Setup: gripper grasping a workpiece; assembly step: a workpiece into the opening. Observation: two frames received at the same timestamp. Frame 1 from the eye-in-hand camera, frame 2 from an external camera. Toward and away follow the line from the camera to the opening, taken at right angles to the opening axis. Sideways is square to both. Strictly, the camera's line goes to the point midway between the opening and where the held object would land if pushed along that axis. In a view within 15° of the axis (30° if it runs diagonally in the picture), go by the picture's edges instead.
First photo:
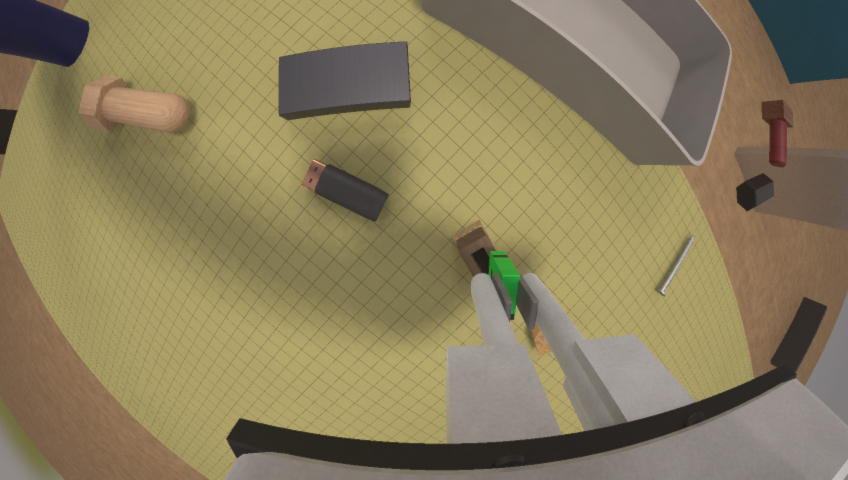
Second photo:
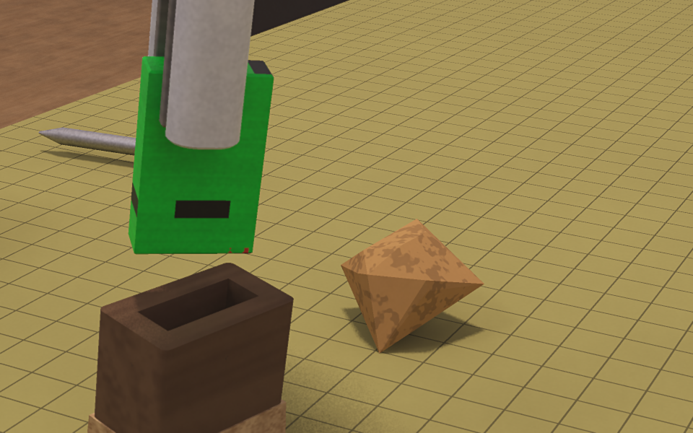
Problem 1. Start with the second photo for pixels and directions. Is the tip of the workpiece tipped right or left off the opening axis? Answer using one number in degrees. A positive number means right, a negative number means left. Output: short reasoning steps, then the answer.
Tip at x=190, y=245
10 mm back along its center line: x=196, y=187
If it were straight, that would be at x=195, y=186
The difference has a component of 0.9 px right
At about 6.6 px/mm, that's 0.9 / 6.6 = 0.1 mm
Its tail end leans asin(0.1 / 10) = 1° that way, so its tip points left
Answer: -1
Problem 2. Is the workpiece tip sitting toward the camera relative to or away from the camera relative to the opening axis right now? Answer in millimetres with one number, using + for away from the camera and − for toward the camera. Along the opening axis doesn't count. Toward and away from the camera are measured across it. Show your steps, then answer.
The second photo: tip at x=190, y=245, opening at x=199, y=303
The first photo: tip at x=495, y=270, opening at x=486, y=267
Let g be the gap along the axis, d the offset away from the second photo's camera, and s the offset to the right in the second photo
s ≈ -2.2 mm
In the second photo it looks 8.9 mm out along the axis: 0.87 g + 0.49 d = 8.9
In the first photo it looks 3.4 mm across the axis (right is positive): 0.79 d - 0.62 s = 3.4
Solving: g = 8.8 mm, d = 2.6 mm
Answer: 2.6
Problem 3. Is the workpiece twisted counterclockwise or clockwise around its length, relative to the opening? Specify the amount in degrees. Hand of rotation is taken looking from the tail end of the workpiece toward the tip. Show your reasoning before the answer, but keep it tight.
Across its tip, its midline runs from x=130, y=245 to x=247, y=245
Matched to the opening, that would run from x=144, y=260 to x=233, y=231
So it's rolled about 32° clockwise
Answer: Clockwise, 32°
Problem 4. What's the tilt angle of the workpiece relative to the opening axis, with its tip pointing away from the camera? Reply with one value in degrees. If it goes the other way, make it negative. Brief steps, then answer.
If it were straight, the workpiece would be seen about 63° from end-on
It's seen about 63° from end-on
Its tail end leans 63 - 63 = 0°
Answer: 0
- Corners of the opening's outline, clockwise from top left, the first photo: x=470, y=254, x=483, y=246, x=501, y=279, x=489, y=286
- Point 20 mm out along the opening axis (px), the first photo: x=493, y=282
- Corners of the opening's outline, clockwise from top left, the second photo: x=137, y=311, x=228, y=278, x=258, y=296, x=167, y=331
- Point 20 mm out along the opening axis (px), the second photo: x=209, y=187
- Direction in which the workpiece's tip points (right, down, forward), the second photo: [-0.14, 0.89, 0.43]
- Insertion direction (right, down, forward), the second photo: [-0.12, 0.90, 0.42]
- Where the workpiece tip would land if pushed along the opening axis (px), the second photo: x=185, y=294
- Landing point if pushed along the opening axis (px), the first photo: x=492, y=263
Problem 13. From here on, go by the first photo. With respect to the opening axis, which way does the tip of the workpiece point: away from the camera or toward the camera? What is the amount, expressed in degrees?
0°
